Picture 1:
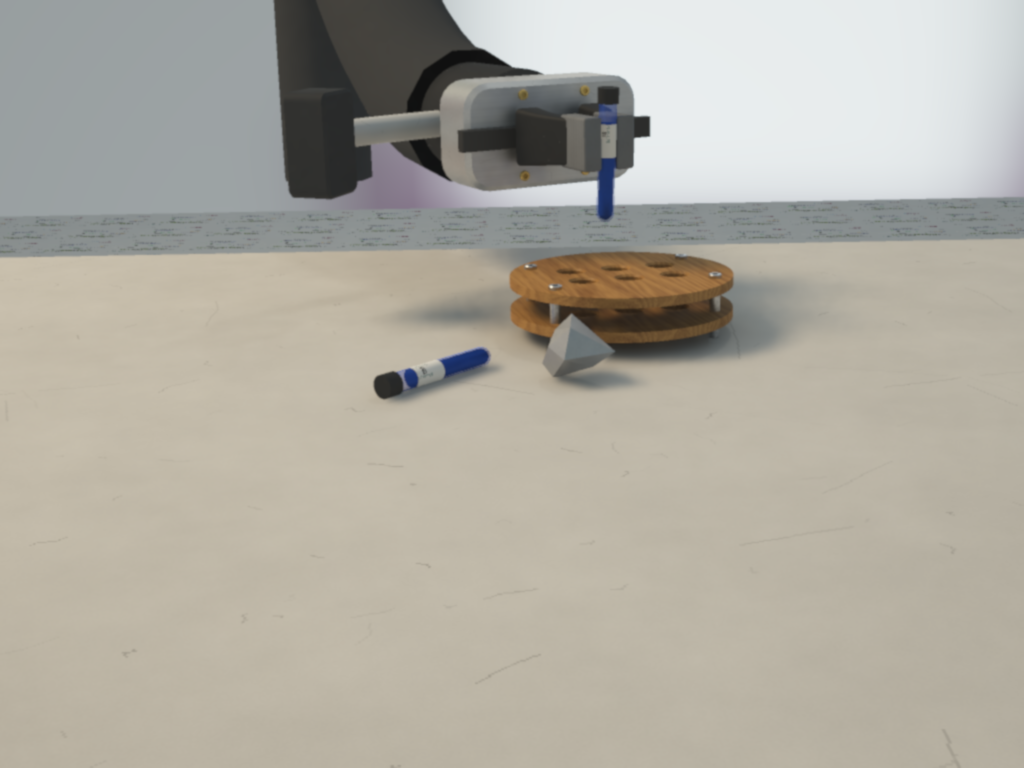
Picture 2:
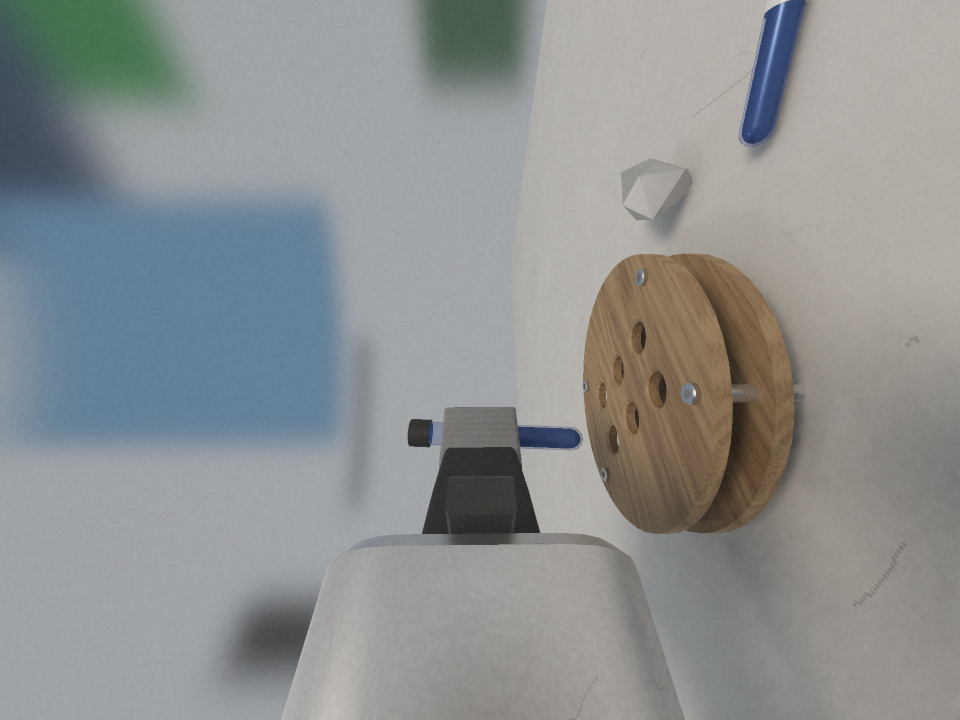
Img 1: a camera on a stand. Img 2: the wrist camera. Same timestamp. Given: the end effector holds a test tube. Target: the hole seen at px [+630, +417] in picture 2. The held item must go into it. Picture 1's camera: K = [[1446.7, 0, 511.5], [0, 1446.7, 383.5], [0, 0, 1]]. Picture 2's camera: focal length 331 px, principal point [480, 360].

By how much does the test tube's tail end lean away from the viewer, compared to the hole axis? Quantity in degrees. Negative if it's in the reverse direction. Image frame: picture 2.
+2

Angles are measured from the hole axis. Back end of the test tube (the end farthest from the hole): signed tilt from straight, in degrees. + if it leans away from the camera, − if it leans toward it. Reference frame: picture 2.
2°

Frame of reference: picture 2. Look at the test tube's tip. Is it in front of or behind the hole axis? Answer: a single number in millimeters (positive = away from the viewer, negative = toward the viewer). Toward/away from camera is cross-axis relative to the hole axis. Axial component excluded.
-5.8

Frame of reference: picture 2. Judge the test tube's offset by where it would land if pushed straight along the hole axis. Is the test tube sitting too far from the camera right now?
No

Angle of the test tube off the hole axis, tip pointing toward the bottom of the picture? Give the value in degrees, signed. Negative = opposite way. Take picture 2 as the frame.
+3

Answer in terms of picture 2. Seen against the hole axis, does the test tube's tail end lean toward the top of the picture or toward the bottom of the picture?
up
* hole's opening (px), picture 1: [615, 268]
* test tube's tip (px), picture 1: [604, 221]
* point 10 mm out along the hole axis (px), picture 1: [615, 246]
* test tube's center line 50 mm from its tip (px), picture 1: [607, 114]
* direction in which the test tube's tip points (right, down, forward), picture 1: [-0.01, 0.94, 0.33]
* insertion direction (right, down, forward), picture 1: [0.02, 0.96, 0.28]
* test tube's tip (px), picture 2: [582, 438]
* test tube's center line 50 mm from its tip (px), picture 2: [443, 433]
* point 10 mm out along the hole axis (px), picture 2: [604, 418]
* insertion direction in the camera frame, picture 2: [1.00, -0.01, 0.00]
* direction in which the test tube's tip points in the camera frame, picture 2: [1.00, 0.03, -0.04]
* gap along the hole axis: 20.6 mm
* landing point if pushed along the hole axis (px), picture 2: [639, 438]
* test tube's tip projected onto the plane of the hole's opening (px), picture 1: [605, 264]
